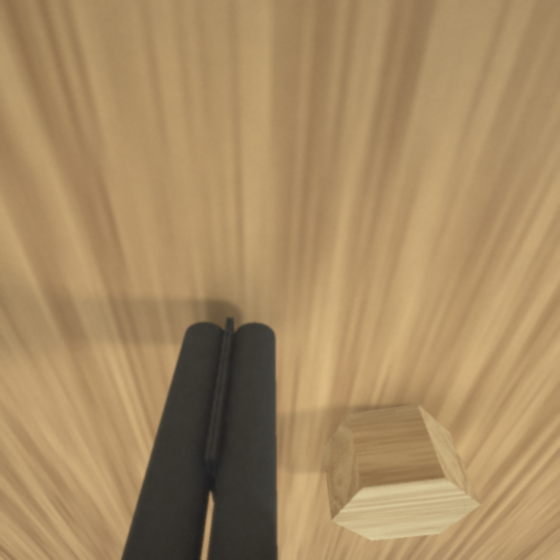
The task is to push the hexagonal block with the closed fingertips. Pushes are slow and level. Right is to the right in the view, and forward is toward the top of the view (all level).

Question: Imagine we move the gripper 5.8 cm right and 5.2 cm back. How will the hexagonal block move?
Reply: It slides, and turns clockwise by about 20° (seen from above).

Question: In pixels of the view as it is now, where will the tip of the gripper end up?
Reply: (404, 443)

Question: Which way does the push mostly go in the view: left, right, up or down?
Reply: right

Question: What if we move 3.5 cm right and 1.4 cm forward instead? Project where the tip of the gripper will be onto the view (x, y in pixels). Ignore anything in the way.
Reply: (367, 297)

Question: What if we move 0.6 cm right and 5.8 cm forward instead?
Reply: (241, 107)
